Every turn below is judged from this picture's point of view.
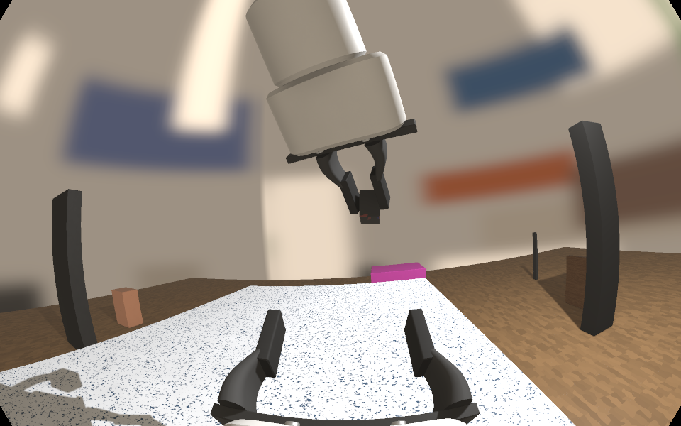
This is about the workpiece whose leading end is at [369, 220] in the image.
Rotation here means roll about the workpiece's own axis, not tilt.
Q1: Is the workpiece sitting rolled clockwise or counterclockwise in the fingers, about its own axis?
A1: clockwise
